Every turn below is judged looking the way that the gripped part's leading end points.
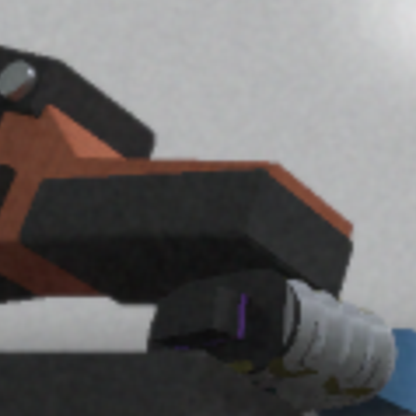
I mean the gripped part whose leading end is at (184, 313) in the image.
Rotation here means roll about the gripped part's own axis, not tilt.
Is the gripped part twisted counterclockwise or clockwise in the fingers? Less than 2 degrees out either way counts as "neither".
clockwise
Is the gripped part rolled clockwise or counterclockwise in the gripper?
clockwise
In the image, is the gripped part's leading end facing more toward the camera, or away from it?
toward
